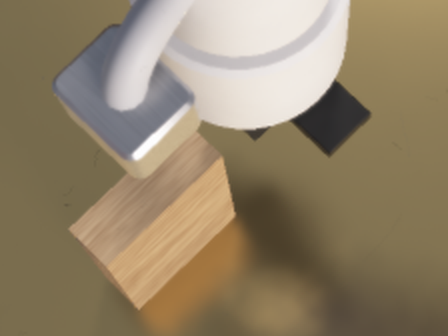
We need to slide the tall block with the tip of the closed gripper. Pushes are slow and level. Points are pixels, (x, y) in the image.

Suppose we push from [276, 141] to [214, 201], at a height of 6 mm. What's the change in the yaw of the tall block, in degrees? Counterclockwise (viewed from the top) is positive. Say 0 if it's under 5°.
0
